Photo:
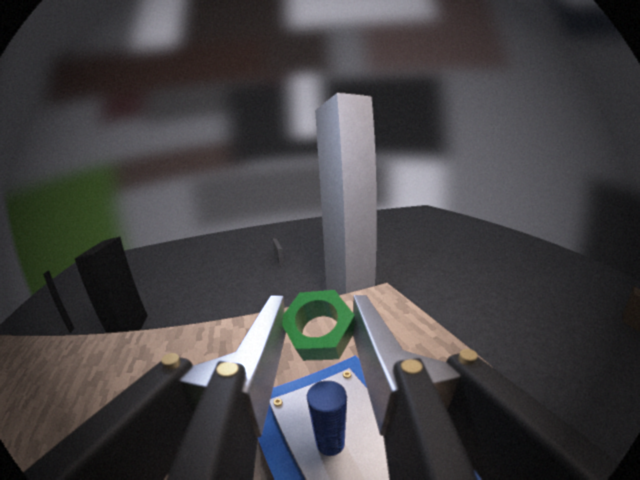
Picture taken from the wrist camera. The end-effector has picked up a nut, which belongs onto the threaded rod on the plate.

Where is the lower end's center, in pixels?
(321,333)
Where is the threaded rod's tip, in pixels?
(326,394)
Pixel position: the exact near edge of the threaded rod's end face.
(327,409)
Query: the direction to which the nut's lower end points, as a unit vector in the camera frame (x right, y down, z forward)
[0.17, 0.73, 0.66]
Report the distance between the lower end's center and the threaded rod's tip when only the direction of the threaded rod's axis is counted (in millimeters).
11.8
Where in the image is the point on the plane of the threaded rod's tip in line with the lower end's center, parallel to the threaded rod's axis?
(323,351)
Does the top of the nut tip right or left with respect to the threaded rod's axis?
left
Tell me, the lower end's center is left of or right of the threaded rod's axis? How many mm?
0.2 mm left
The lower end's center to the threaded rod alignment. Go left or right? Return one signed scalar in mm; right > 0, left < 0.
0.2
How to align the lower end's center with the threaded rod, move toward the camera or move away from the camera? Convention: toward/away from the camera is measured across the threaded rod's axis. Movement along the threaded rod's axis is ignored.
toward
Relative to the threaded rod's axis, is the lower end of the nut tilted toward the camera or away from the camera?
away
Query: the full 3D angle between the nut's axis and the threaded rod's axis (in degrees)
23
